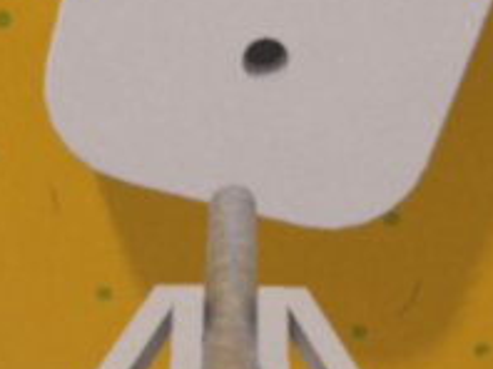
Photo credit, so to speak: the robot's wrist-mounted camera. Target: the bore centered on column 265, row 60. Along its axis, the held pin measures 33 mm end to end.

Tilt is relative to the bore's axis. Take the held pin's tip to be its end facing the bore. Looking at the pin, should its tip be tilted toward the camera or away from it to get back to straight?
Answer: away
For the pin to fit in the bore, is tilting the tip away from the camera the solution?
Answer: Yes
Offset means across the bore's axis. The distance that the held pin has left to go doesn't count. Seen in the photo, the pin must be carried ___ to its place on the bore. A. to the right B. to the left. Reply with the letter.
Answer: A
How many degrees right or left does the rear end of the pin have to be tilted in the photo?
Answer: 3° right.
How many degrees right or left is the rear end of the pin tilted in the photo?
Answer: 3° left.
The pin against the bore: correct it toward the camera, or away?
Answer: toward the camera
